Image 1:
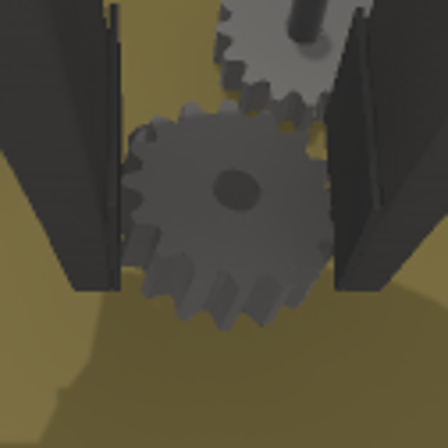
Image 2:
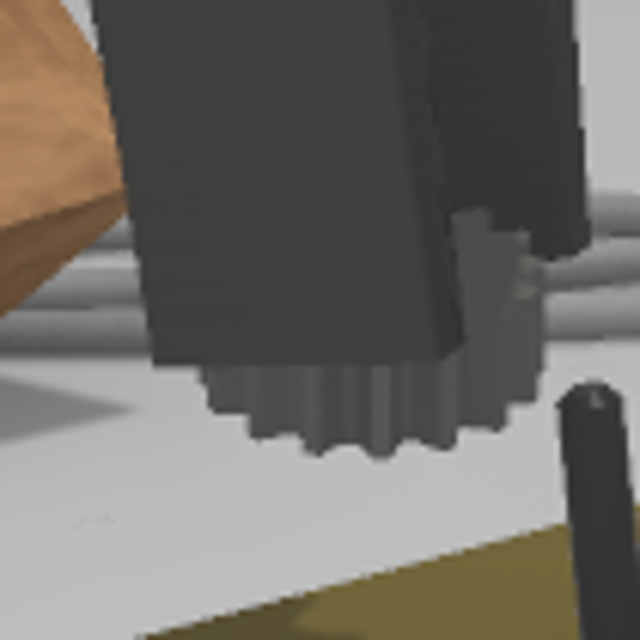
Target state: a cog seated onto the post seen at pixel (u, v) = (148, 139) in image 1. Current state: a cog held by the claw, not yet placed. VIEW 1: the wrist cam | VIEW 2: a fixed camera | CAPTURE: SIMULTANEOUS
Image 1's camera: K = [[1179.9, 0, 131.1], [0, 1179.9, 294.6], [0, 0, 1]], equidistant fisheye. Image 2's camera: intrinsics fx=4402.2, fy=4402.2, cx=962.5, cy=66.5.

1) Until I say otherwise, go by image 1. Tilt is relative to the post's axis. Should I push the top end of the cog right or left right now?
Left

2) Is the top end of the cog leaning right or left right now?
Right

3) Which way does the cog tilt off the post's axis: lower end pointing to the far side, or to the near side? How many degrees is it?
near side, 11 degrees

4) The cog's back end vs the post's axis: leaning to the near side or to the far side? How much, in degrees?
far side, 11 degrees

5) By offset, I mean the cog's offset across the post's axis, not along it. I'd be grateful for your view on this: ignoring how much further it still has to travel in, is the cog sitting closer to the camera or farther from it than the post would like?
closer

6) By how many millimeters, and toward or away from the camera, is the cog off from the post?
14.5 mm toward the camera.
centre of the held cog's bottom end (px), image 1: (217, 233)
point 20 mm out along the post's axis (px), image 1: (148, 64)
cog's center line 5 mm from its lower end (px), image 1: (227, 211)
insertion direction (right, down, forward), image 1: [0.01, 0.33, 0.94]
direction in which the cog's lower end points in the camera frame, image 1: [-0.18, 0.49, 0.85]
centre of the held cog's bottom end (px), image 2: (371, 374)
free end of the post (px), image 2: (588, 387)
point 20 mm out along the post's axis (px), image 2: (564, 150)
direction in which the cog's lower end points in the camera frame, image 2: [-0.05, 0.91, 0.41]
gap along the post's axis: 3.8 mm
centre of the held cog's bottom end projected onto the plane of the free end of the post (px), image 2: (376, 419)
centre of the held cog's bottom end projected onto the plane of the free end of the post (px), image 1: (215, 244)

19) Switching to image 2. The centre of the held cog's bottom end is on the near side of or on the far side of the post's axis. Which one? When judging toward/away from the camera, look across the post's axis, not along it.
near side

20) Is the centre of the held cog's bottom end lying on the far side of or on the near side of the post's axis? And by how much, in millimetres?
near side, 2.7 mm

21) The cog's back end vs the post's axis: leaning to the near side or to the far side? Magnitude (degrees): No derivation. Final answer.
near side, 14 degrees

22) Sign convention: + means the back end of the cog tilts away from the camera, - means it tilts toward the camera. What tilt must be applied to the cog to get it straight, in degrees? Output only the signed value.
+14
